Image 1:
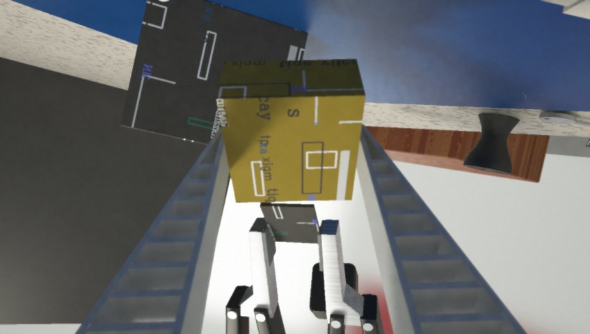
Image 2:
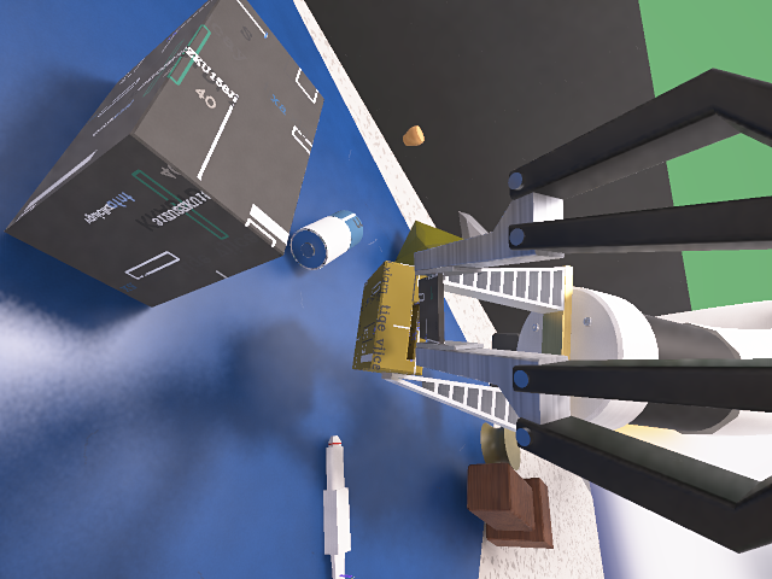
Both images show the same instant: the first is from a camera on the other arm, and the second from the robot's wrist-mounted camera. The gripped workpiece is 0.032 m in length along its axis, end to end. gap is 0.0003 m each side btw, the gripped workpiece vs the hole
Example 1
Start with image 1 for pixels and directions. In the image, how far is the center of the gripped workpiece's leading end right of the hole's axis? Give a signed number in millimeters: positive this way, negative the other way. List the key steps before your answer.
Leading end at (286, 204), hole at (306, 191)
Gap along the axis ≈ 8.3 mm
Pushed straight in, it lands at (285, 191)
Its miss has a component of 20.5 px left
Scale that way ≈ 2.42 px/mm
Offset = 20.5 / 2.42 = 8.5 mm
Answer: -8.5
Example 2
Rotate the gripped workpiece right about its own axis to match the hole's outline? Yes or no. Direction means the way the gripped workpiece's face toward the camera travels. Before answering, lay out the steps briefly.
Across its leading end, its midline runs from (259, 204) to (314, 205)
Matched to the hole, that would run from (259, 208) to (314, 201)
So it's rolled about 10° left
Answer: Yes
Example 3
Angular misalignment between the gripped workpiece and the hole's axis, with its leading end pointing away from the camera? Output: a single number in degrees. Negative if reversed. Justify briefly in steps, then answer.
Leading end at (286, 204)
30 mm back along its center line: (297, 239)
If it were straight, that would be at (288, 244)
The difference has a component of 4.5 px farther from the camera
At about 1.74 px/mm, that's 4.5 / 1.74 = 2.6 mm
Its back end leans asin(2.6 / 30) = 5° that way, so its leading end points closer to the camera
Answer: -5
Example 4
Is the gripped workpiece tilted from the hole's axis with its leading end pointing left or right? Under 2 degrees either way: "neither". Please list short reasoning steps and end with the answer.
Leading end at (286, 204)
30 mm back along its center line: (297, 239)
If it were straight, that would be at (288, 244)
The difference has a component of 9.5 px right
At about 2.07 px/mm, that's 9.5 / 2.07 = 4.6 mm
Its back end leans asin(4.6 / 30) = 9° that way, so its leading end points left
Answer: Left
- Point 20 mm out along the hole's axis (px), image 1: (306, 220)
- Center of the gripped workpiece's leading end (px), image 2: (421, 308)
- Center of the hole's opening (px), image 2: (413, 330)
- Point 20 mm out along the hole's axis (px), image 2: (428, 326)
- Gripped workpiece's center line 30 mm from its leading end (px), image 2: (439, 308)
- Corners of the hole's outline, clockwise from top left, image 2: (413, 302), (419, 303), (413, 360), (406, 359)
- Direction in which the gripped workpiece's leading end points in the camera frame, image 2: [-0.12, 0.05, 0.99]
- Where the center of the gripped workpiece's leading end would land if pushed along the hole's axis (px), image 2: (415, 311)
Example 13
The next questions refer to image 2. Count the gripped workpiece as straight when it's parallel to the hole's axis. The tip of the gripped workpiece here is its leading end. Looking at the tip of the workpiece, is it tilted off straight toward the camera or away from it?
Away
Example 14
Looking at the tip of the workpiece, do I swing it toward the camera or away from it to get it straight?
Toward
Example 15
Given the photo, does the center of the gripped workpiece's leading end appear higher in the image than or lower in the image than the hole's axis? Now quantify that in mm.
Higher, 7.4 mm
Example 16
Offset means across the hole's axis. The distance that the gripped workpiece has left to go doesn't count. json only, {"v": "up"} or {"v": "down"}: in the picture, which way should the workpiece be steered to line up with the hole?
{"v": "down"}
